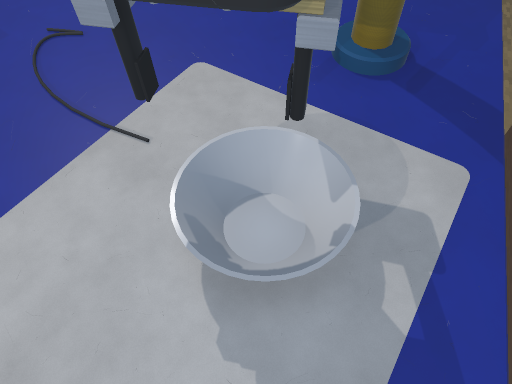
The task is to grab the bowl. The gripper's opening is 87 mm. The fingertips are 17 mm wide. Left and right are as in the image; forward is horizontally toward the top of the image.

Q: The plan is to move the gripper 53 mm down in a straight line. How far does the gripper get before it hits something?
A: All the way
